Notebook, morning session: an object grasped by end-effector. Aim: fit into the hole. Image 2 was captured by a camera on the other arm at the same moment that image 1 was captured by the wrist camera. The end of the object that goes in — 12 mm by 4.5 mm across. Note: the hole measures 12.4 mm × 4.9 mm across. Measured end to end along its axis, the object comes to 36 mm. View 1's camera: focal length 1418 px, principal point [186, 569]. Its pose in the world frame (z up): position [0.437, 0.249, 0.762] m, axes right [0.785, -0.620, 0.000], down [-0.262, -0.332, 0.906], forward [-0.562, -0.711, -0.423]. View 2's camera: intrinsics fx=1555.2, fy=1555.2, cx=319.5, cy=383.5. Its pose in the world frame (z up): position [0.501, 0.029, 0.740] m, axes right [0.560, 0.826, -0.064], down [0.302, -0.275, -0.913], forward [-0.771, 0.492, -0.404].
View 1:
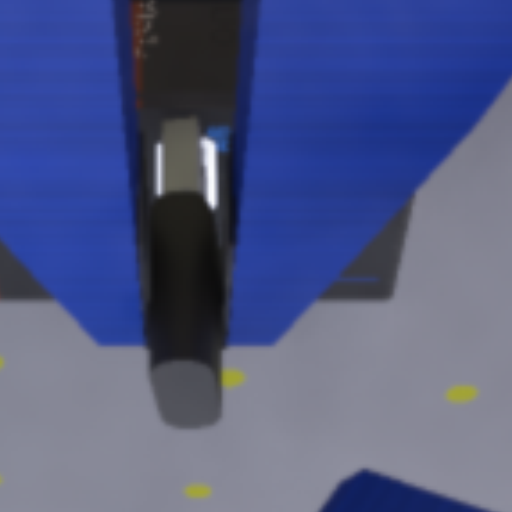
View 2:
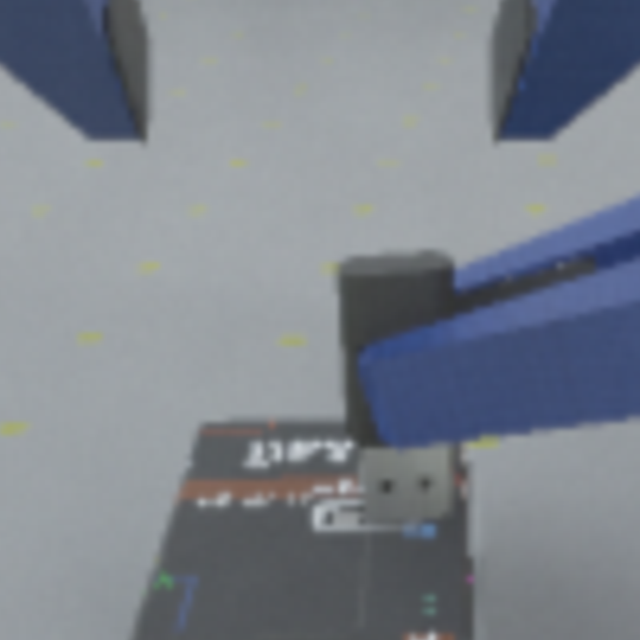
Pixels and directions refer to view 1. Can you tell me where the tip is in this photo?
[186, 151]
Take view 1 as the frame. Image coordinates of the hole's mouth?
[187, 178]
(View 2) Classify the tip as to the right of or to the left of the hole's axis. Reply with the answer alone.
Right
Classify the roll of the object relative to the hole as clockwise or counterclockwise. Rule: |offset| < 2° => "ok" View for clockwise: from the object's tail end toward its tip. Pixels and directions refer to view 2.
Counterclockwise
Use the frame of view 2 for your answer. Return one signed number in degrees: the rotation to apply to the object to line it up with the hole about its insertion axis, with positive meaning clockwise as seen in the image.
7.8
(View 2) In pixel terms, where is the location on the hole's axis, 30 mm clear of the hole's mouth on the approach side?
[355, 311]
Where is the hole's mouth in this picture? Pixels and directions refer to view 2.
[367, 515]
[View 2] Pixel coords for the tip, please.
[406, 513]
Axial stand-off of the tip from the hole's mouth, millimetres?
0 mm
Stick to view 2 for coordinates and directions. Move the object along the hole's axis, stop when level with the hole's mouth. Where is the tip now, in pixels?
[406, 514]
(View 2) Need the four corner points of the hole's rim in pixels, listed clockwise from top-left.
[323, 507], [413, 505], [412, 523], [321, 525]
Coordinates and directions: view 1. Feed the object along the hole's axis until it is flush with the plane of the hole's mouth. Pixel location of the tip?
[186, 150]
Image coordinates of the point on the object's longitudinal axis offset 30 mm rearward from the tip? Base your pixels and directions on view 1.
[186, 351]
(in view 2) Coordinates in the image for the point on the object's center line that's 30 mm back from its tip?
[396, 308]
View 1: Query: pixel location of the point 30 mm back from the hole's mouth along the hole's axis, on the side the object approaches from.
[187, 374]
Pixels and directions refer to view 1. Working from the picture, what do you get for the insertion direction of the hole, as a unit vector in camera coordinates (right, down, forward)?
[0.00, -0.91, 0.42]
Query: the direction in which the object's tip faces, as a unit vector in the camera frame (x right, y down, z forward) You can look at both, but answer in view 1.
[0.00, -0.91, 0.42]
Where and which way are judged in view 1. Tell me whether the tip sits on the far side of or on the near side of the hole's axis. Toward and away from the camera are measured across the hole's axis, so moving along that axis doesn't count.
Near side
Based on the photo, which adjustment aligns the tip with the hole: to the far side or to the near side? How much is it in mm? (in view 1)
Far side, 5 mm
